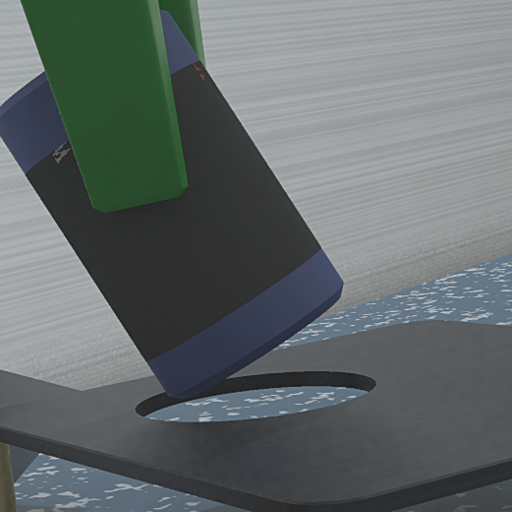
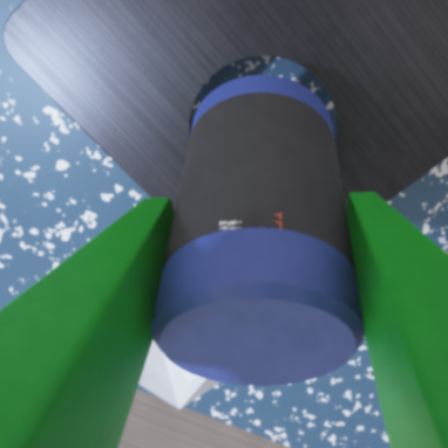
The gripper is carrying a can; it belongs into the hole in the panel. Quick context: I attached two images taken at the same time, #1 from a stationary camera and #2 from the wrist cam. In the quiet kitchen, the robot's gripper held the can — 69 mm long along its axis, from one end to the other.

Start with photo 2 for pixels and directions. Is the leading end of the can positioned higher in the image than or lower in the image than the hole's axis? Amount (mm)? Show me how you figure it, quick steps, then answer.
Leading end at (262, 132), hole at (263, 132)
Gap along the axis ≈ 9.9 mm
Pushed straight in, it lands at (263, 125)
Its miss has a component of 7.1 px up in the image
Scale that way ≈ 2.97 px/mm
Offset = 7.1 / 2.97 = 2.4 mm
Final answer: higher, 2.4 mm
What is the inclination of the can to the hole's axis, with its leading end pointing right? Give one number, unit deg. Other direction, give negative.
-1
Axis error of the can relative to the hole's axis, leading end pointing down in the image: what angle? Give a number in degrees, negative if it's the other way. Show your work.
Leading end at (262, 132)
50 mm back along its center line: (259, 267)
If it were straight, that would be at (252, 183)
The difference has a component of 93.6 px down in the image
At about 4.21 px/mm, that's 93.6 / 4.21 = 22.2 mm
Its rear end leans asin(22.2 / 50) = 26° that way, so its leading end points up in the image
Final answer: -26
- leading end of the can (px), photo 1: (260, 346)
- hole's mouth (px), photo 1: (254, 395)
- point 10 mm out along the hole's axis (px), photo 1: (249, 347)
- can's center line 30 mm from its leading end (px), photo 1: (180, 223)
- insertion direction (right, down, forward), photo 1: [0.12, 0.99, 0.08]
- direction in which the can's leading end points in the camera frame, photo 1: [0.54, 0.84, -0.01]
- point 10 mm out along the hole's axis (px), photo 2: (261, 139)
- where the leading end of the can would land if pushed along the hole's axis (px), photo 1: (266, 394)
